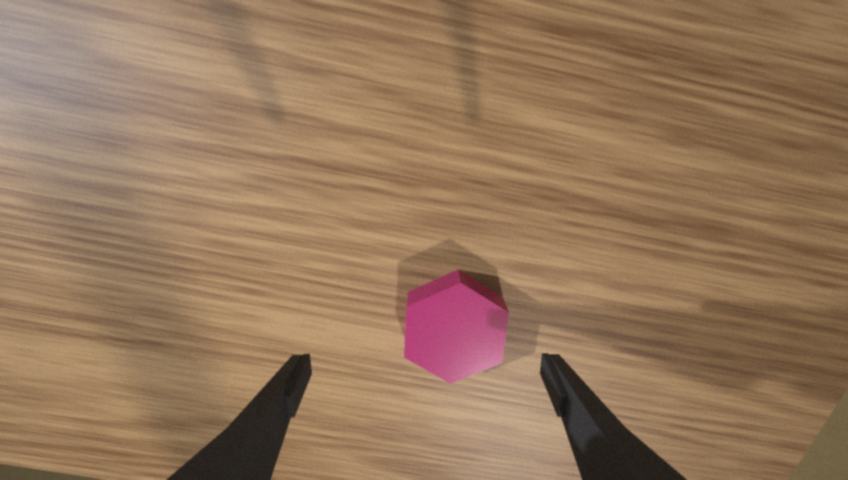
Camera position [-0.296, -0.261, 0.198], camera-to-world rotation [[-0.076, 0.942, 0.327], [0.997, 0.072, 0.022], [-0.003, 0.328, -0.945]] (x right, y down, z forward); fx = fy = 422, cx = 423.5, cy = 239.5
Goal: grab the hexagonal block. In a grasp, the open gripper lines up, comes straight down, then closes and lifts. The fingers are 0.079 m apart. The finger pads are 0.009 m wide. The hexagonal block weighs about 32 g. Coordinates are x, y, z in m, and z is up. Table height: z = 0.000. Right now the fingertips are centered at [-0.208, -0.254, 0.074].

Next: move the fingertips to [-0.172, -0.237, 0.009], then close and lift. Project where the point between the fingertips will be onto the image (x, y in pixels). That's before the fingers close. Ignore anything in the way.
[452, 348]

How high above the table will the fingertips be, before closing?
0.009 m

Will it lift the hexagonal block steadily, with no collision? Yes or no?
Yes
